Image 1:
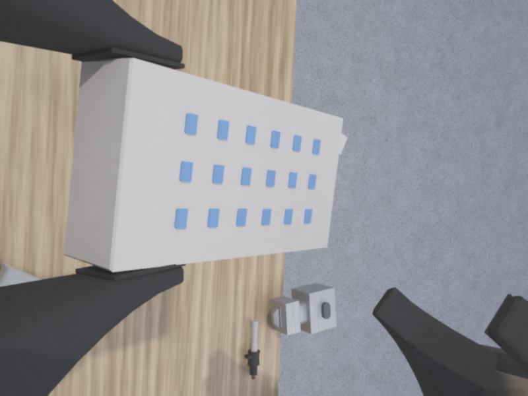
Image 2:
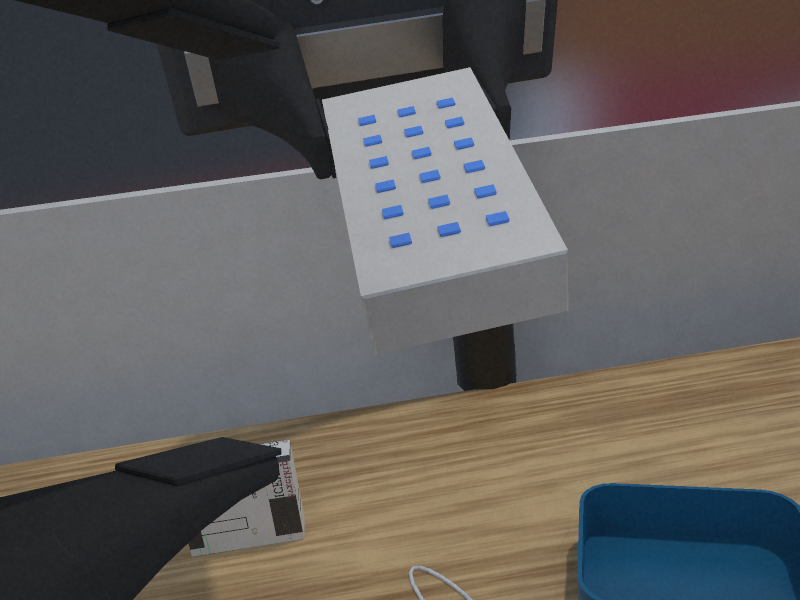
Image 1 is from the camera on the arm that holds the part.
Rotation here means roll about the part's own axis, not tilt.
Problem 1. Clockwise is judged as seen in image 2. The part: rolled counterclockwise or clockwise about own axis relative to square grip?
counterclockwise
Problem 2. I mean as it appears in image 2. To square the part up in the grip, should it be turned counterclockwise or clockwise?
clockwise
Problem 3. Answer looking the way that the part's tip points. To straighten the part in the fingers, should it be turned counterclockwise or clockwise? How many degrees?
counterclockwise, 5 deg
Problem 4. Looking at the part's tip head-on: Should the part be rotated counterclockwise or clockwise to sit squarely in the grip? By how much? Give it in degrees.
clockwise, 5 deg
